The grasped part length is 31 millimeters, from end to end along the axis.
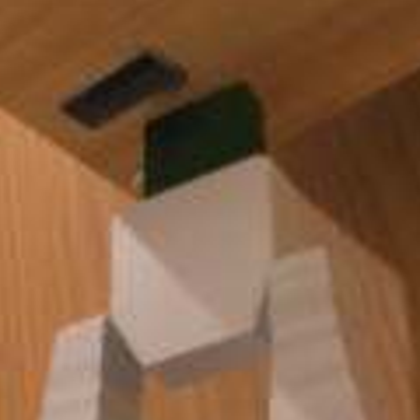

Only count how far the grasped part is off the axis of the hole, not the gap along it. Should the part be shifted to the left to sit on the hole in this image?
Yes
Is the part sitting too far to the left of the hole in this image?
No
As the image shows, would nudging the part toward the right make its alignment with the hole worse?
Yes
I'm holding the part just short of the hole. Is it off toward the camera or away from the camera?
It's off away from the camera.
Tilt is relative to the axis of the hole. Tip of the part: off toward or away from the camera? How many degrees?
Away, 2.8°
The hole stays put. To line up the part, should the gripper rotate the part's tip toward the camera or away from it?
Rotate the tip 2.8° toward the camera.
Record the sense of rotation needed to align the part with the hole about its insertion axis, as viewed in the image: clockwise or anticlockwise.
anticlockwise
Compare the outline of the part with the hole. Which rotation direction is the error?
Clockwise
